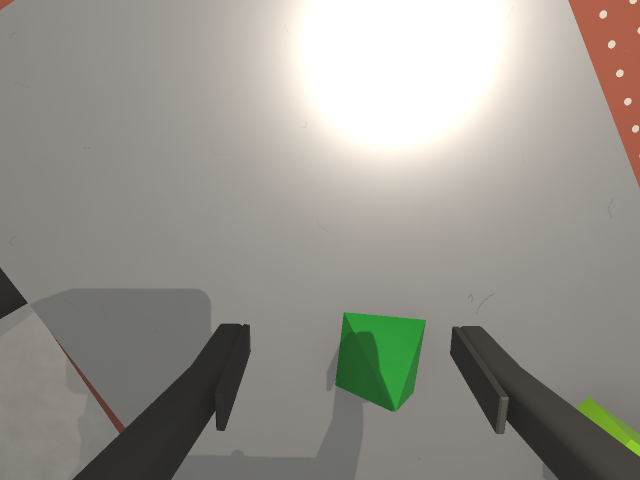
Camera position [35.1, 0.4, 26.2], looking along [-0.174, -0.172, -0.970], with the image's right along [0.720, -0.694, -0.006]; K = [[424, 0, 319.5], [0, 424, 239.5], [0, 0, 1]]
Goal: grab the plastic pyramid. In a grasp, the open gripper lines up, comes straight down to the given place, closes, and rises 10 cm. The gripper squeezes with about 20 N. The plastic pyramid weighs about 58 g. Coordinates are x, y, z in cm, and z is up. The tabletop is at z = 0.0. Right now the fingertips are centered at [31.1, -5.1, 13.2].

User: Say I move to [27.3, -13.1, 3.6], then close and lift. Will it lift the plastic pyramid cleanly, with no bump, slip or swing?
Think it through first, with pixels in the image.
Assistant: Open fingertips: [329, 391] and [440, 392]
Their height above the table: 3.6 cm
Way in: clear.
The fingers overlap it by 2.5 cm from their tips.
Width at the pads: 2.3 cm
Once gripped, the pads press on it about 25° from head-on.
Weight: about 58 g
Center of mass: [382, 365], 0.6 cm horizontally from the middle of where it's gripped
The pads can hold that.
Answer: Yes.

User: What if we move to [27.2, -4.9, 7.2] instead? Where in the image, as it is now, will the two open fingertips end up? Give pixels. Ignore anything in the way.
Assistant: [213, 329] and [350, 330]

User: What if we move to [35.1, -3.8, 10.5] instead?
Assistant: [312, 215] and [490, 216]

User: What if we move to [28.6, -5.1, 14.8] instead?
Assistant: [185, 413] and [402, 415]

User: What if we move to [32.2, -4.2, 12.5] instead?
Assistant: [258, 293] and [454, 295]

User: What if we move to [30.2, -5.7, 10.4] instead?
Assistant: [256, 329] and [421, 331]

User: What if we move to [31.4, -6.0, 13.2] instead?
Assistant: [275, 351] and [473, 353]

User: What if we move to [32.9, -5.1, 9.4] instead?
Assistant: [295, 267] and [457, 268]
